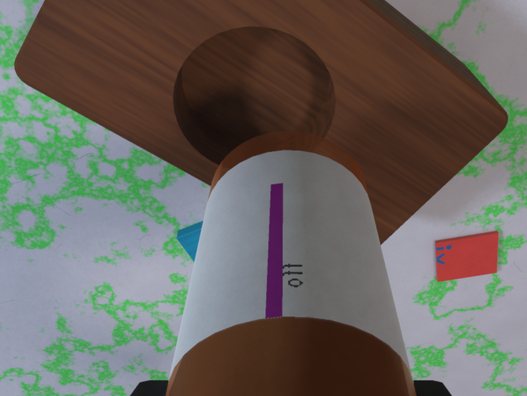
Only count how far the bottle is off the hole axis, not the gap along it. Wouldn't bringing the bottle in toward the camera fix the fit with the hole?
Yes
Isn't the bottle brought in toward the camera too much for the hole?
No
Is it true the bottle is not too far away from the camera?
No
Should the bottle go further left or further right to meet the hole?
left
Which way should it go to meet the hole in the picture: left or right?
Left
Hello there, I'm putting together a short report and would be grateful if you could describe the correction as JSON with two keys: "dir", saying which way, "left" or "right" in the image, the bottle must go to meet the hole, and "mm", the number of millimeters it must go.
{"dir": "left", "mm": 10.4}
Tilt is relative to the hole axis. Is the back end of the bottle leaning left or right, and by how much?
Left, 1.8°
